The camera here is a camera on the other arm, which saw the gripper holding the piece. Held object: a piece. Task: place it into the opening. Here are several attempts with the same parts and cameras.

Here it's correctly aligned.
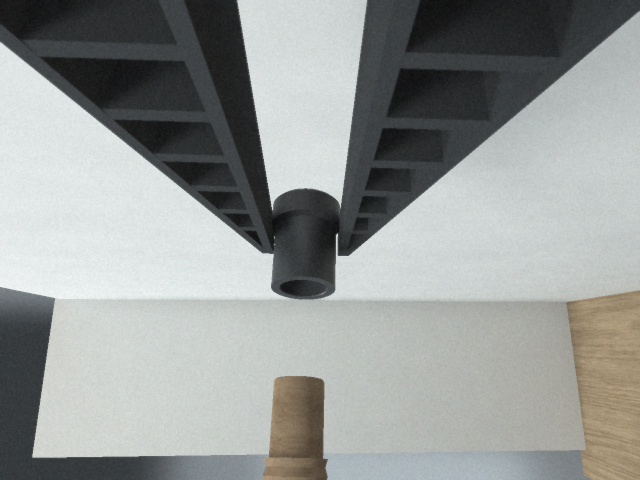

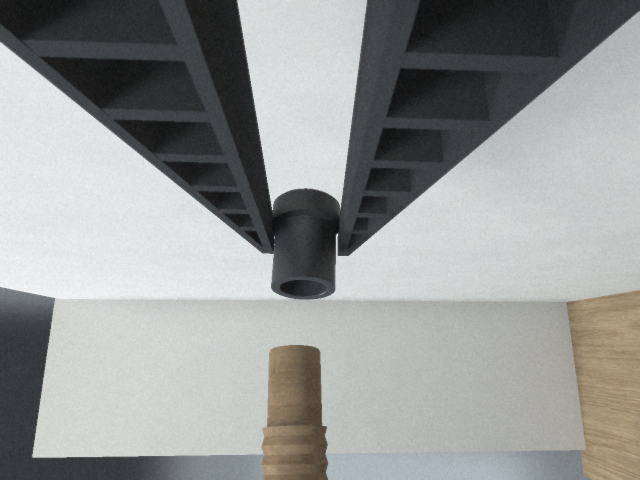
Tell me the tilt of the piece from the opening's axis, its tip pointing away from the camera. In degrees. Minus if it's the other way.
0
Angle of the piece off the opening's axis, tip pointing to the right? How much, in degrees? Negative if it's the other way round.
-3
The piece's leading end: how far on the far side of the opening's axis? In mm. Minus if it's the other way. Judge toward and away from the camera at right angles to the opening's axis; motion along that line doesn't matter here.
-6.0
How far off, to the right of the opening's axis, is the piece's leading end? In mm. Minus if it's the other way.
-1.8
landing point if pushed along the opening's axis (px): [298, 281]

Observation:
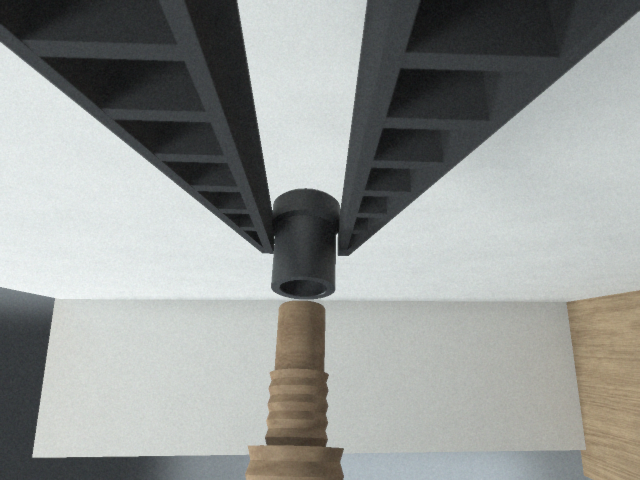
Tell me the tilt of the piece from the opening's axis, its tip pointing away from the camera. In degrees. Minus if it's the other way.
0
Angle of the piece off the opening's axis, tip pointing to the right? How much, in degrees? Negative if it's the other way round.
0
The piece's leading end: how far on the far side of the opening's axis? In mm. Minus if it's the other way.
-0.1
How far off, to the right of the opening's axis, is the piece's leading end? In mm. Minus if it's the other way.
-0.1
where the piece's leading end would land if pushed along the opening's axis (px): [303, 288]

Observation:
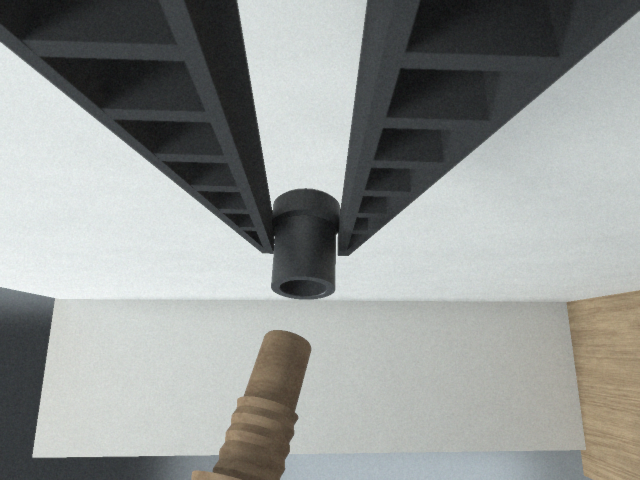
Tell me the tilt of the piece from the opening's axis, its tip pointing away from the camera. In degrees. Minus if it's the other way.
11
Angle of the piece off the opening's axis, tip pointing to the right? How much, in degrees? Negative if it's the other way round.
13
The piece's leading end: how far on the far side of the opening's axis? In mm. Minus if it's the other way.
-1.5
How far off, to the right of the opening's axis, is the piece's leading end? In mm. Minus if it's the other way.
-3.9
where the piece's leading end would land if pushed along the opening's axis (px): [291, 286]

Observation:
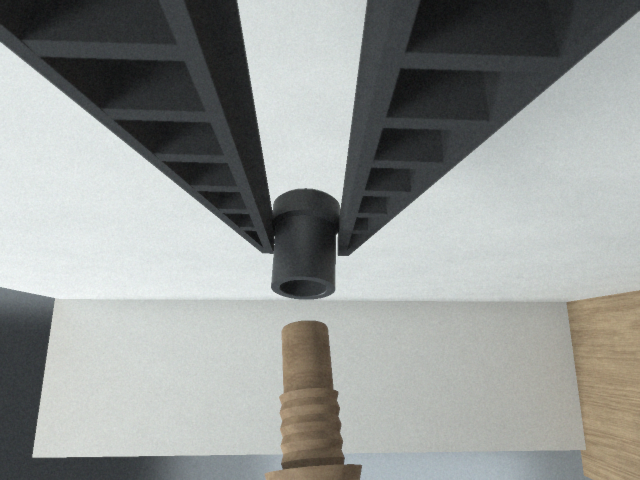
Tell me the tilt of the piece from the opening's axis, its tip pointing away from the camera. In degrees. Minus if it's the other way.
5
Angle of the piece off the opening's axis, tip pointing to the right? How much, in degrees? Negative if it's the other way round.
-6
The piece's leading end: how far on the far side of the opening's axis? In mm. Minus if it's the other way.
3.4
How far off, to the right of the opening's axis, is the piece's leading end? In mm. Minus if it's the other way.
1.0
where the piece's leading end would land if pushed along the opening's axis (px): [306, 292]

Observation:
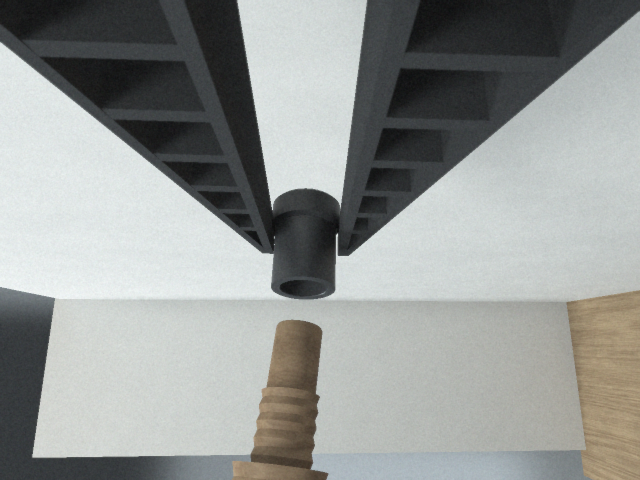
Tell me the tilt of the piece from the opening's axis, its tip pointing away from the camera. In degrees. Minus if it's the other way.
3
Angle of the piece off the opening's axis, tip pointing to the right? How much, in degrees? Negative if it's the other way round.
5
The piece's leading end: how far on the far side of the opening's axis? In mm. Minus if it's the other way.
4.4
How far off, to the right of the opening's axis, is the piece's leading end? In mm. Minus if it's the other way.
-0.6
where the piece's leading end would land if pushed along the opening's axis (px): [301, 293]

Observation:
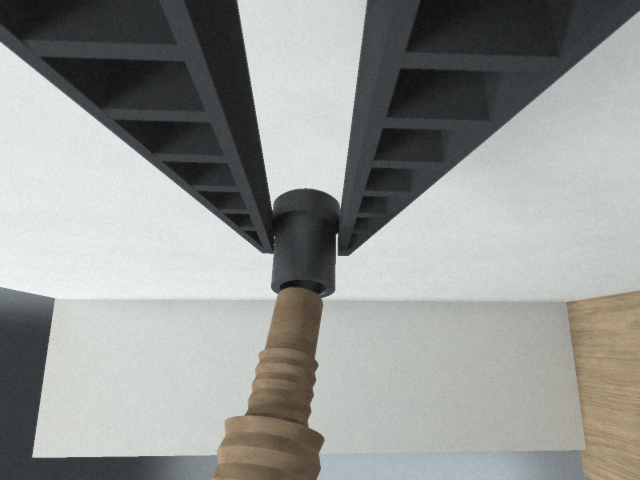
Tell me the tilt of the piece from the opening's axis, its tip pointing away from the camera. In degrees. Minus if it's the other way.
10
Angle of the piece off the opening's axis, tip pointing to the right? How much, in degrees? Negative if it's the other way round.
7
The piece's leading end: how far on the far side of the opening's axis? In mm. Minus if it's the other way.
-1.5
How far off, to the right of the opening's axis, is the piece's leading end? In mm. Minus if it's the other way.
-0.8
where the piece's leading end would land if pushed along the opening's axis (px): [300, 287]

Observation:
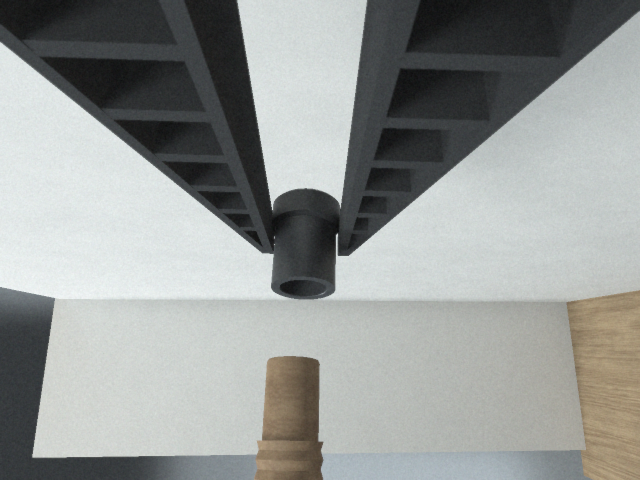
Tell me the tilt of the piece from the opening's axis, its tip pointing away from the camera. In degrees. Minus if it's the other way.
-2
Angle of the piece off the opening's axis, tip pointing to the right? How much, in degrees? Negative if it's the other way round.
-1
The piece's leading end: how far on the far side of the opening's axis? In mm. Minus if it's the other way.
-8.2
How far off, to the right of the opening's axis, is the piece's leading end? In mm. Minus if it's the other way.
-2.0
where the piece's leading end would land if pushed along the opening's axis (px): [297, 279]
